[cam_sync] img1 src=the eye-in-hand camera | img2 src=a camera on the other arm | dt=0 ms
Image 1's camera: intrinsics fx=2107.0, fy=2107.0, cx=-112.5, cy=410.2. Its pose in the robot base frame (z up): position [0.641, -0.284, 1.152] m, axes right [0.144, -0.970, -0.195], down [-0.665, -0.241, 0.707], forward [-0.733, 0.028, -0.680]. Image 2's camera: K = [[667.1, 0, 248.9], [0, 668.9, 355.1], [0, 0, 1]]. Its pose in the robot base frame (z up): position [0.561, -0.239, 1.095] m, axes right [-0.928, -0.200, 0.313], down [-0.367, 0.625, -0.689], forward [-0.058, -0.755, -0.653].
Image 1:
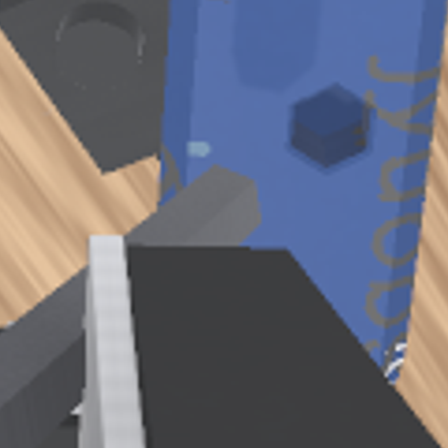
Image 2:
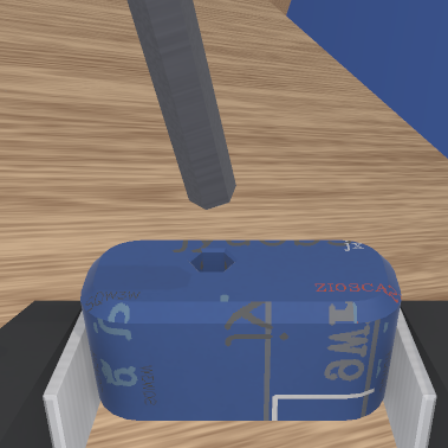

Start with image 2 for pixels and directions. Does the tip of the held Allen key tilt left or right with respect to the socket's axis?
right
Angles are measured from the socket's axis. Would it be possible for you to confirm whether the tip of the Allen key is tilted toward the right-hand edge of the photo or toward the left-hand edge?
It is tilted toward the right-hand edge.
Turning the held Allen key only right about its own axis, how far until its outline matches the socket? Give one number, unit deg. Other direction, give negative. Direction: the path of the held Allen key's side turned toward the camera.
-14
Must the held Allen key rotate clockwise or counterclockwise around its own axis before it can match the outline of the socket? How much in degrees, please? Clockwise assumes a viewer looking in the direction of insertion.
clockwise, 14 deg
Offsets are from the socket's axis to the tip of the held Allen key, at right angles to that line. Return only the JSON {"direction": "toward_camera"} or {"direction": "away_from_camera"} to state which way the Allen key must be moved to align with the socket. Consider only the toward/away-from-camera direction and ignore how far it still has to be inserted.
{"direction": "away_from_camera"}
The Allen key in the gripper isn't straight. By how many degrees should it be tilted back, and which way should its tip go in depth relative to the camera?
12°, tip toward the camera
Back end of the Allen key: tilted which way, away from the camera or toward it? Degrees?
Toward the camera, 12°
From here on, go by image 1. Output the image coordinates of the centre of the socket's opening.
(331, 129)
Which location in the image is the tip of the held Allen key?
(222, 205)
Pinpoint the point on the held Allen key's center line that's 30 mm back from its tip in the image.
(73, 337)
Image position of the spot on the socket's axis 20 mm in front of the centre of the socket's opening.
(349, 263)
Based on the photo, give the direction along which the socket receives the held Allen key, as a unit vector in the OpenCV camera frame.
[0.14, -0.46, 0.88]
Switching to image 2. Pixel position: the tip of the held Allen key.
(213, 195)
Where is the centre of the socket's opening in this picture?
(212, 259)
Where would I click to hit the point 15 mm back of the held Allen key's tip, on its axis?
(172, 45)
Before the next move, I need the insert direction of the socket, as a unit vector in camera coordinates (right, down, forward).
[0.00, 0.77, 0.64]
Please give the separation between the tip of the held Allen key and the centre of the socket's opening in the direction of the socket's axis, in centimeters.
1.11 cm
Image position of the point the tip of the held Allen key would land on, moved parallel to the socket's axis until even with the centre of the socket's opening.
(216, 290)
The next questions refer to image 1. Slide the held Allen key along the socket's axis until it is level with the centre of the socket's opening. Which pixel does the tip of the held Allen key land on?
(222, 136)
